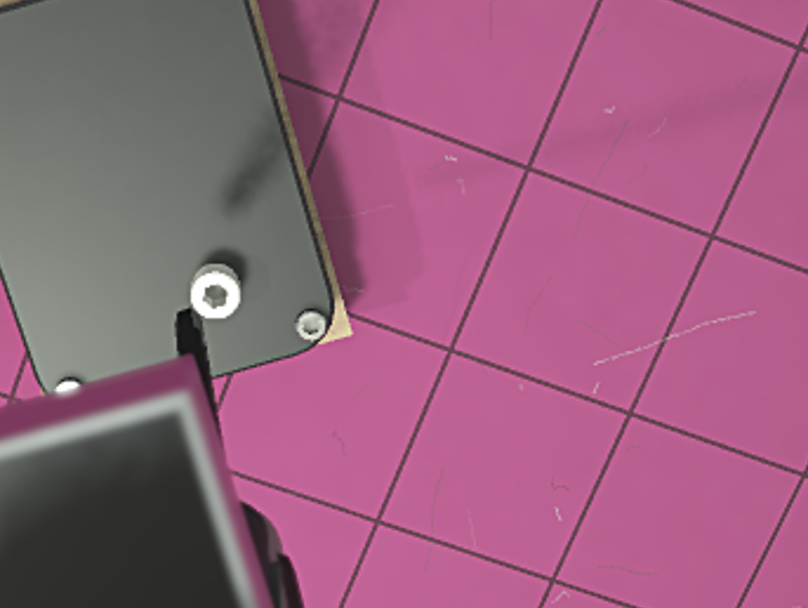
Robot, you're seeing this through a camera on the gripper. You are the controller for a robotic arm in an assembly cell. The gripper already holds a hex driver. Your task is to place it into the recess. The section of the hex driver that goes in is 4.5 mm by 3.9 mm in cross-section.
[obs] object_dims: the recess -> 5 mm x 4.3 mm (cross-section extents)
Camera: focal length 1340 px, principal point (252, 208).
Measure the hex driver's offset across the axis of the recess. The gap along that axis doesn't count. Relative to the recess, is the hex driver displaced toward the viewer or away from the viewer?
Toward the viewer
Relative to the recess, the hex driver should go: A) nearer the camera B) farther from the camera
B
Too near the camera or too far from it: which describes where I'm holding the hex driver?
Too near the camera.
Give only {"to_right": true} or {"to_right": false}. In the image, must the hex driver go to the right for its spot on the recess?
{"to_right": true}
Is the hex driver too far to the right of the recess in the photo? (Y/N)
N
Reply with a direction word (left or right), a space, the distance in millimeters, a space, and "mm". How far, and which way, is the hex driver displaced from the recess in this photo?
left 4 mm
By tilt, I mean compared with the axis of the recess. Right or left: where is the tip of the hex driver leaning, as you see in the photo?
left
